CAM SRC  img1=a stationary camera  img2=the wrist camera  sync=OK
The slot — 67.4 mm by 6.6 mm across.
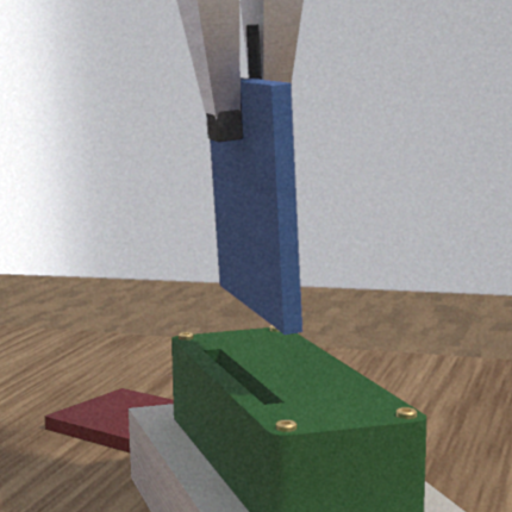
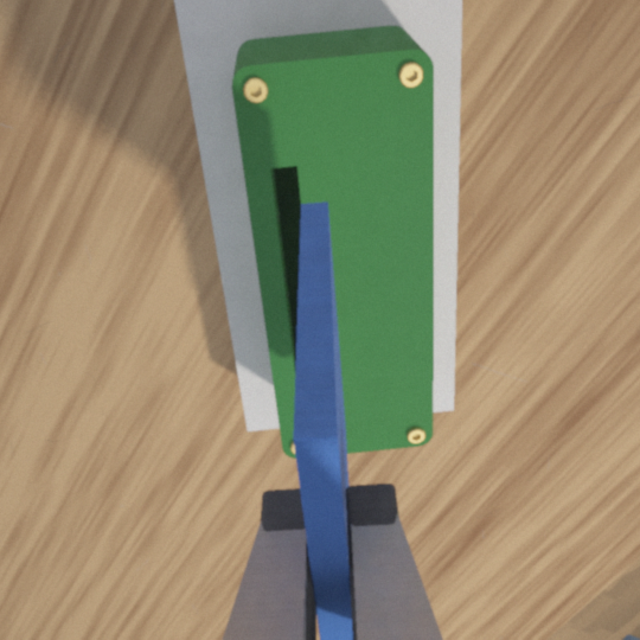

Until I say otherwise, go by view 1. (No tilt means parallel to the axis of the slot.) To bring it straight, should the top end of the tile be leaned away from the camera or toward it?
Lean it 3 degrees away from the camera.

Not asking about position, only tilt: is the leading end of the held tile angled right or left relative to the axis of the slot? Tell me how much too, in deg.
3° right

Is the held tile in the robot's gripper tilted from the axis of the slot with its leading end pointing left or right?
Right

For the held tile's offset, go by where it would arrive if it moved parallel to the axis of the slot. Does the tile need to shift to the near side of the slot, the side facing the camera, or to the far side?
near

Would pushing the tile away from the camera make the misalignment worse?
Yes

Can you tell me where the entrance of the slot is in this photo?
(240, 374)

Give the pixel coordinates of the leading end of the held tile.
(257, 307)

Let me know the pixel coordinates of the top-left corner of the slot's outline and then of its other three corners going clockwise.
(203, 350), (220, 348), (285, 402), (264, 404)

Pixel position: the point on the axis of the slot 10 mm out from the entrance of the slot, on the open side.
(239, 345)

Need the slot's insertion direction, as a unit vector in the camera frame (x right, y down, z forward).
[0.05, 0.97, 0.24]

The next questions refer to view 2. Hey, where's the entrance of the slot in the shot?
(297, 286)

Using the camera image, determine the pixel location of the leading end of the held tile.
(325, 327)

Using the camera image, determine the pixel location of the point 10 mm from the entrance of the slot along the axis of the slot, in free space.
(298, 305)

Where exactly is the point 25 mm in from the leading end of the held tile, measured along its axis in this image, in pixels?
(327, 395)

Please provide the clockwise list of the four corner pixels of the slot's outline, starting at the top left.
(270, 168), (297, 165), (319, 384), (296, 387)

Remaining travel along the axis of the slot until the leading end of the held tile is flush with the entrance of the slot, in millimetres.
22.2 mm

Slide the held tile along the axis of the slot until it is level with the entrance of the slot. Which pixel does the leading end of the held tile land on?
(319, 283)

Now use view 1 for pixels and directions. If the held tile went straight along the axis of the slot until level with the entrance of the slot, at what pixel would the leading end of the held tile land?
(258, 372)
